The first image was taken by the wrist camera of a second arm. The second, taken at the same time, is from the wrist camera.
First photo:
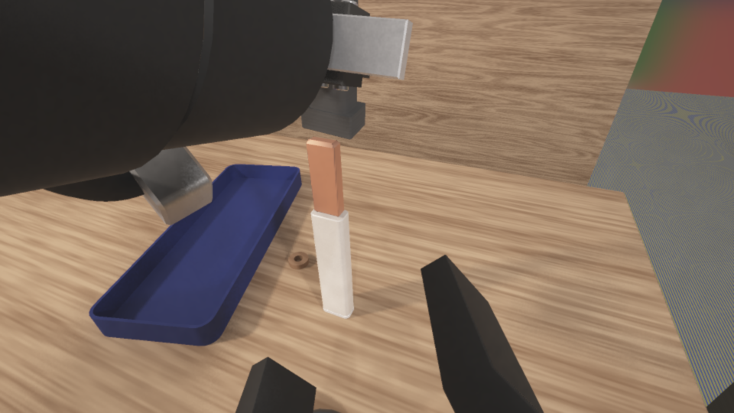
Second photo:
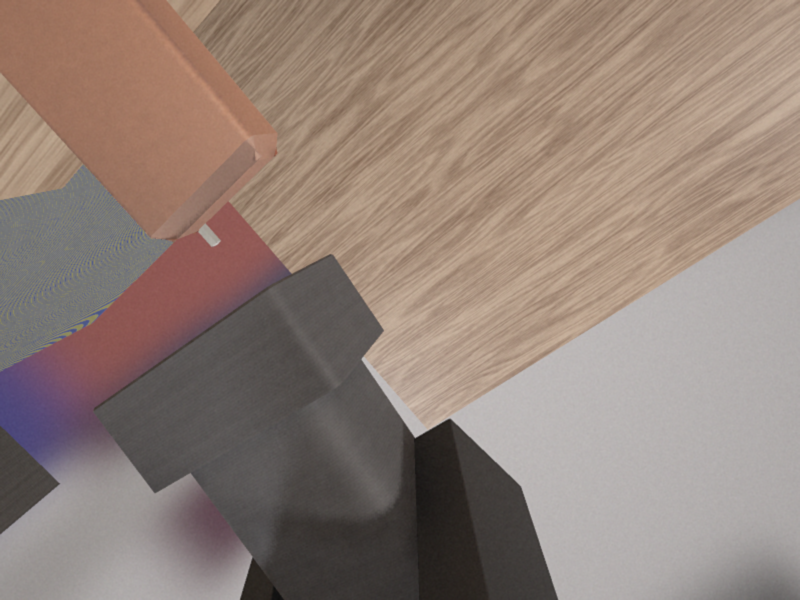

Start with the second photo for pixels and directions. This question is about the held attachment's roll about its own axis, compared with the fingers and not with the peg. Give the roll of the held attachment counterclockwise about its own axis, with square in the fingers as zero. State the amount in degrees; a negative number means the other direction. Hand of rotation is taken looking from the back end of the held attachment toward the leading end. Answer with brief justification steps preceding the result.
Across its leading end, its midline runs from (141, 380) to (306, 265)
Square in the fingers, that would run from (141, 380) to (306, 265)
So it's rolled about 0°
So: 0
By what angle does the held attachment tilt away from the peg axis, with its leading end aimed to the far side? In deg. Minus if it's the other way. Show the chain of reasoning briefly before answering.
Leading end at (218, 326)
30 mm back along its center line: (350, 513)
If it were straight, that would be at (370, 493)
The difference has a component of 2.2 px to the near side
At about 2.88 px/mm, that's 2.2 / 2.88 = 0.8 mm
Its back end leans asin(0.8 / 30) = 2° that way, so its leading end points to the far side
So: 2
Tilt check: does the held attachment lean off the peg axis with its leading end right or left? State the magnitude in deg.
Right, 7°
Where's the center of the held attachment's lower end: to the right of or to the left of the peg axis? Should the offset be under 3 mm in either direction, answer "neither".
Left
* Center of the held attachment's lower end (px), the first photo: (333, 126)
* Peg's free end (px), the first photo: (322, 139)
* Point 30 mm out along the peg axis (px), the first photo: (317, 88)
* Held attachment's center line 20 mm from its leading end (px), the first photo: (332, 90)
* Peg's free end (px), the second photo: (225, 198)
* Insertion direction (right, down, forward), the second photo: [-0.64, -0.76, -0.15]
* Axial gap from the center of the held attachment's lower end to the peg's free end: 11.6 mm
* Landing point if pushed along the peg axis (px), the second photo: (154, 257)
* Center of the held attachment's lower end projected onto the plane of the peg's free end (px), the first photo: (335, 145)
